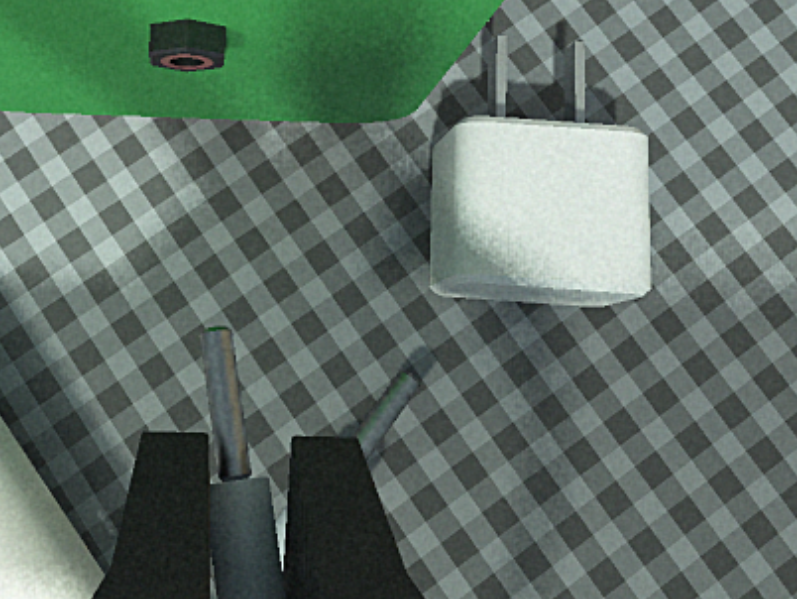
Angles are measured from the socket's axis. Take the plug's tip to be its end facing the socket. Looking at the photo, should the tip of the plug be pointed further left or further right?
It should be pointed further right.
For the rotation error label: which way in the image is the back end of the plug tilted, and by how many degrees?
Right, 9°
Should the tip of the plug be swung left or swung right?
It should be swung right.
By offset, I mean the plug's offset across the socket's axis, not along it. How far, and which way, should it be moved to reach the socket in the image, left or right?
4.4 mm left
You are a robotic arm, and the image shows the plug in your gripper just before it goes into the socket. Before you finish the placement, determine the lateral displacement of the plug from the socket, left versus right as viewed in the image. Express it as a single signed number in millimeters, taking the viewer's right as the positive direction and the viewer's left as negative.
+4.4 mm
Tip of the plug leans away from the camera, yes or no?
Yes
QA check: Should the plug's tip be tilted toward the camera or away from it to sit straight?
The tip should be tilted 4° toward the camera.
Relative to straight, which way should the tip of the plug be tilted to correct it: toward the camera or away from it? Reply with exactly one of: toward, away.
toward
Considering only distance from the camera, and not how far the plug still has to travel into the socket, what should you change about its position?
Move it closer to the camera
